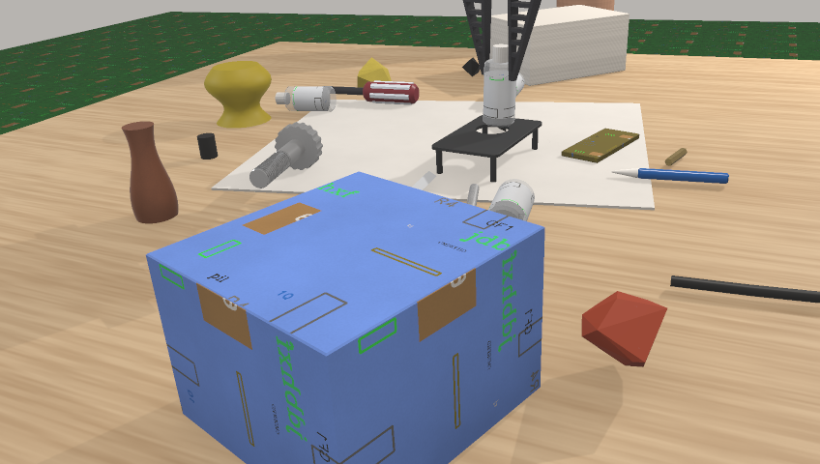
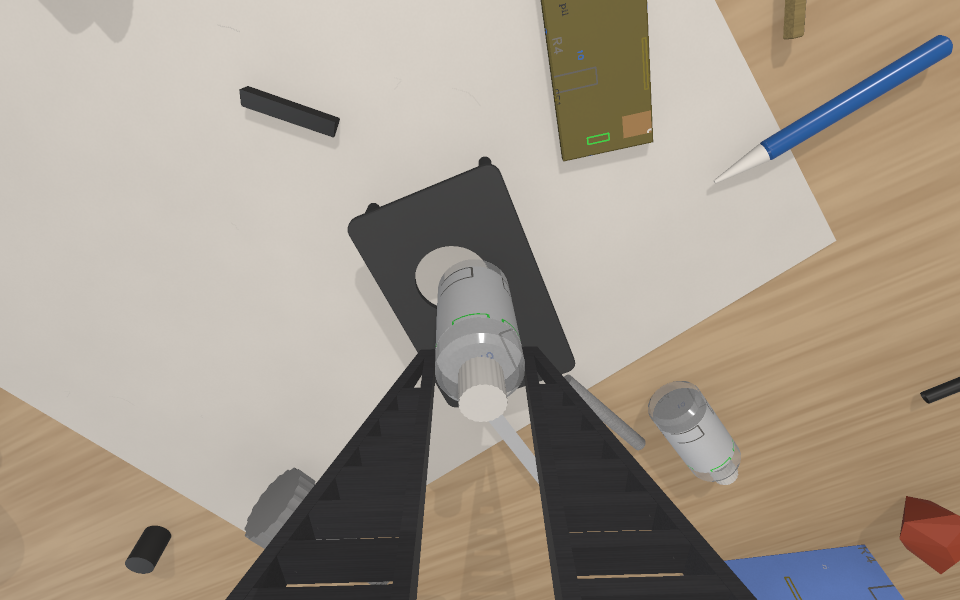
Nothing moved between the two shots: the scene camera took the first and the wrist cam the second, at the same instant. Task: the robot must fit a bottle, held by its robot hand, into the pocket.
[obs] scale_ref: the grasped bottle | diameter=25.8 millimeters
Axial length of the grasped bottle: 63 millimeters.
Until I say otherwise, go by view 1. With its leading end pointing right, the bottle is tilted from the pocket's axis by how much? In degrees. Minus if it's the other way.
-1.8
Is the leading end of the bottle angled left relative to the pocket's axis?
yes
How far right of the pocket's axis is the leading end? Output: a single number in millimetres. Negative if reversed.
5.3
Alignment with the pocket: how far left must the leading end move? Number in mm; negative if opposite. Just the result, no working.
5.3
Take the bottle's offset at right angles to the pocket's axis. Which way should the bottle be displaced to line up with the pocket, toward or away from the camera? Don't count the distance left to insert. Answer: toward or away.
away
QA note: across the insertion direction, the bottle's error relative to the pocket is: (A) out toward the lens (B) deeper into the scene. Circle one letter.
A
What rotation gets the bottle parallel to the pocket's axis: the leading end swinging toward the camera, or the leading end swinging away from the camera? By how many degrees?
1.1° toward
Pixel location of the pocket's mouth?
(492, 128)
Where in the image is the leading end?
(498, 122)
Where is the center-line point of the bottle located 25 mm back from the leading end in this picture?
(499, 93)
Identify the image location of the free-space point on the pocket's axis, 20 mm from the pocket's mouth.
(492, 105)
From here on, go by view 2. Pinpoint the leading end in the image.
(473, 288)
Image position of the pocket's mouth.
(452, 280)
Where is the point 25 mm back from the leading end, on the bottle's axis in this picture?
(476, 325)
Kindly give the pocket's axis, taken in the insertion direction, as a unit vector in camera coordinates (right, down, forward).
[-0.02, -0.51, 0.86]
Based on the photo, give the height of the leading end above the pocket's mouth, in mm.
6.6
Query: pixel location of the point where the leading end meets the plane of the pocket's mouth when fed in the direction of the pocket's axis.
(473, 280)
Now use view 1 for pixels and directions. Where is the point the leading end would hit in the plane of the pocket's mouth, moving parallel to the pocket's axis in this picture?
(498, 130)
